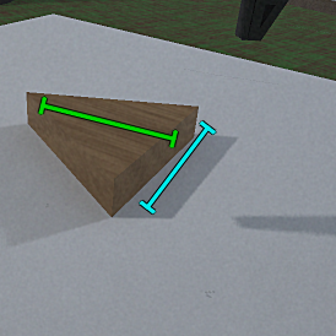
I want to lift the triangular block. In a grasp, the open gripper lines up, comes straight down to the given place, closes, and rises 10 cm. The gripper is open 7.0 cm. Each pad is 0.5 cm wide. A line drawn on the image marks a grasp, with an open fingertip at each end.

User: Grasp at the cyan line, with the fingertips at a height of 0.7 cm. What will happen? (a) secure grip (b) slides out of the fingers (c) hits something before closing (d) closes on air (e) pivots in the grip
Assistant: d
